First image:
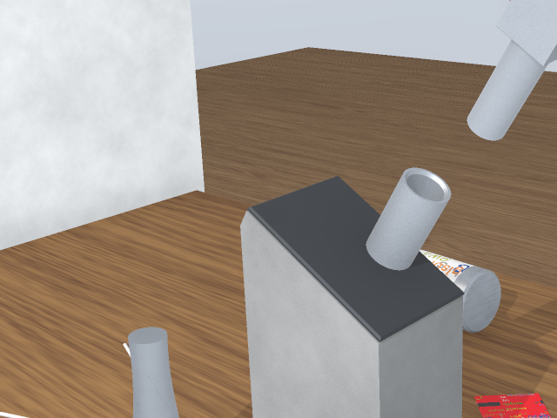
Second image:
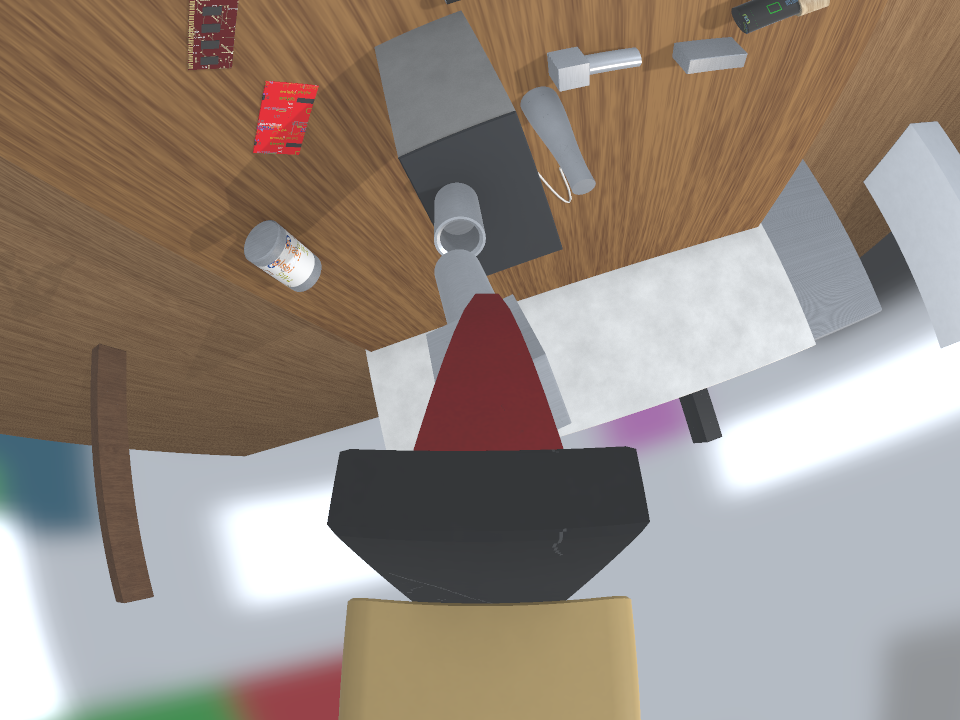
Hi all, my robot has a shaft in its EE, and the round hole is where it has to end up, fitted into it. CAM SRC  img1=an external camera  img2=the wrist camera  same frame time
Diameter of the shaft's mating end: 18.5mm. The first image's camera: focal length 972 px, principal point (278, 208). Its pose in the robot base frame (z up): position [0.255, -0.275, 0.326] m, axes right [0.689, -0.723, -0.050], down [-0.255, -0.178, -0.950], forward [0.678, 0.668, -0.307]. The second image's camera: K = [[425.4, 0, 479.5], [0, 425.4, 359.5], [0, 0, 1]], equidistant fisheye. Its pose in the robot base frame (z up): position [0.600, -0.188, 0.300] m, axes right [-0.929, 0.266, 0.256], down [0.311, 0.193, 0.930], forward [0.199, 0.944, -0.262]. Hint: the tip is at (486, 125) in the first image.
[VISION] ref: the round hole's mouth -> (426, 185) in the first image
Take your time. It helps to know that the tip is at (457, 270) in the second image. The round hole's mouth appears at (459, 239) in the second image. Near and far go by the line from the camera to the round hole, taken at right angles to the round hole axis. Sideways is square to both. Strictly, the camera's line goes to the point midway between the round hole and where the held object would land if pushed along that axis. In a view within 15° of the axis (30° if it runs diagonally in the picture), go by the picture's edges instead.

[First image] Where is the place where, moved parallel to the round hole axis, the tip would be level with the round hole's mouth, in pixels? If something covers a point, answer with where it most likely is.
(442, 201)
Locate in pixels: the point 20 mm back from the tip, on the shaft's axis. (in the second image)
(466, 294)
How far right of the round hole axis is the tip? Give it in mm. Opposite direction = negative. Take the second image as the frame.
-2
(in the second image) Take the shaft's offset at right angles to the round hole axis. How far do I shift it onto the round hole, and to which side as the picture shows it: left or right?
2 mm to the right
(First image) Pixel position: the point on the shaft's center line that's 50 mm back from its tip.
(535, 42)
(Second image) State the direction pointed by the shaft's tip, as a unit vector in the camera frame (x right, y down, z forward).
[-0.20, -0.60, 0.77]
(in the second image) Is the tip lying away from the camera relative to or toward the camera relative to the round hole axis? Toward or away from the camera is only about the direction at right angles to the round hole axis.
toward
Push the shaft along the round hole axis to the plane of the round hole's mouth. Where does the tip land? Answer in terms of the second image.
(453, 219)
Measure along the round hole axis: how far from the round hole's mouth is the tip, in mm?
47 mm
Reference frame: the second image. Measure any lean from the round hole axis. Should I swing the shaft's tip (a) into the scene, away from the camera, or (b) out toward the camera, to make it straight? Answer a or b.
b
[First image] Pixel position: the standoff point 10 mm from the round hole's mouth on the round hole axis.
(435, 169)
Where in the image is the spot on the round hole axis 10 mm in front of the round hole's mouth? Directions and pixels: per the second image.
(460, 249)
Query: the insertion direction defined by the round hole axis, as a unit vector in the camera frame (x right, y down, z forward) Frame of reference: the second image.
[-0.08, -0.70, 0.71]
